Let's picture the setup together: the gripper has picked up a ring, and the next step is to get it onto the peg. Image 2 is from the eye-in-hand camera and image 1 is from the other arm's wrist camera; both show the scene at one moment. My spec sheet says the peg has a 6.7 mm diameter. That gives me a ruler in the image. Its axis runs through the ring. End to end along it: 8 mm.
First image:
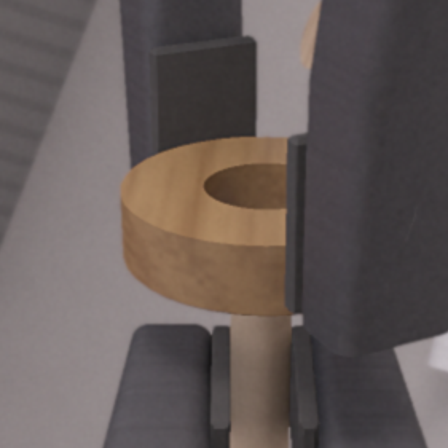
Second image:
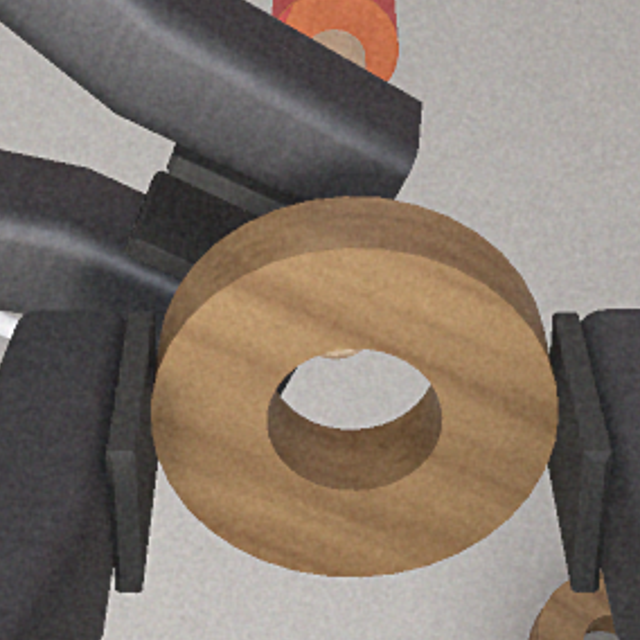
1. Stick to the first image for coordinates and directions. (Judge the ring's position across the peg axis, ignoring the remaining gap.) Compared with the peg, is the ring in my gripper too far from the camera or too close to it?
It's too far from the camera.
